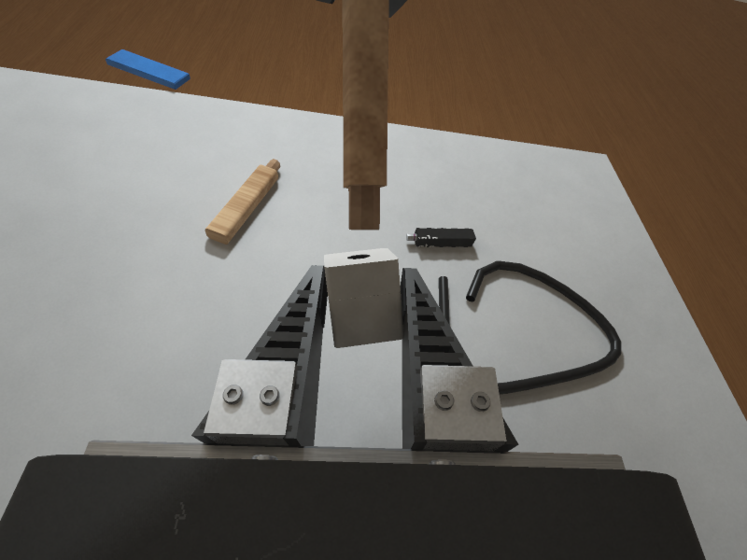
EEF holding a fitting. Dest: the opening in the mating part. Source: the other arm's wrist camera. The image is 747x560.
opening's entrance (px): [358, 256]
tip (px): [364, 229]
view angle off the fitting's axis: 88°
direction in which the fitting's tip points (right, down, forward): [-0.01, 0.99, 0.16]
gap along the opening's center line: 12 mm
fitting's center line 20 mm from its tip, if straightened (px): [354, 126]
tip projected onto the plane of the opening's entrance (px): [369, 286]
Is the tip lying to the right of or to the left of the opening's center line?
right
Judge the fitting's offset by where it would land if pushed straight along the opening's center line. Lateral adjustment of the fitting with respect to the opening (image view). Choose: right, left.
Left
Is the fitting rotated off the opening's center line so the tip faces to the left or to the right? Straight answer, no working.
left
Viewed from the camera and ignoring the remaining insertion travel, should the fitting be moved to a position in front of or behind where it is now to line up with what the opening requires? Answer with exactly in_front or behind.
behind
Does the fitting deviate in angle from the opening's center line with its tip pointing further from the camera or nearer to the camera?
nearer
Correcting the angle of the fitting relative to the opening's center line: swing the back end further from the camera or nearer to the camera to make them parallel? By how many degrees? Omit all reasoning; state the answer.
5° nearer
